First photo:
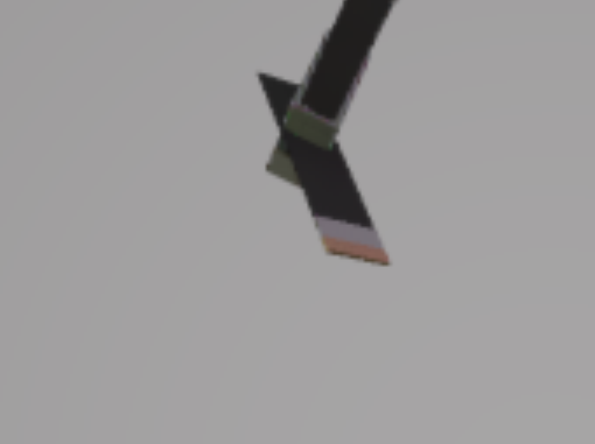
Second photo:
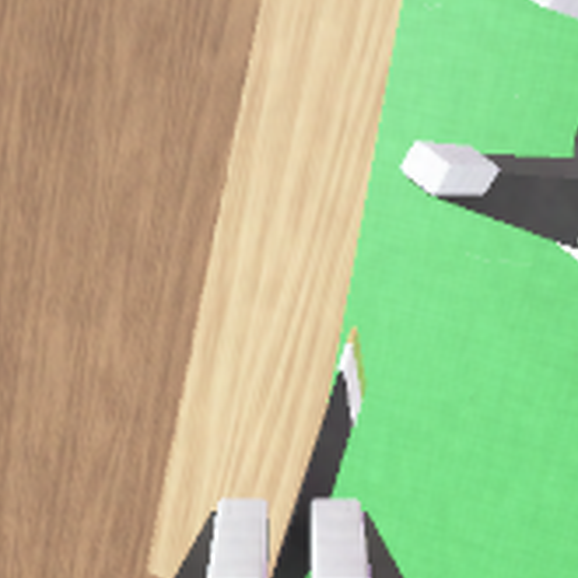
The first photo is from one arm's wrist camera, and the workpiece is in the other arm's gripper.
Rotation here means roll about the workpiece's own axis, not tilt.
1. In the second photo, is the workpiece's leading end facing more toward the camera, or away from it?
Away
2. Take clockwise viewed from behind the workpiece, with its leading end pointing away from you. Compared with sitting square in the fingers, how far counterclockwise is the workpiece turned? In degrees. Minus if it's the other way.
9
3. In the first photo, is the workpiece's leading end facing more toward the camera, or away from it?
Toward
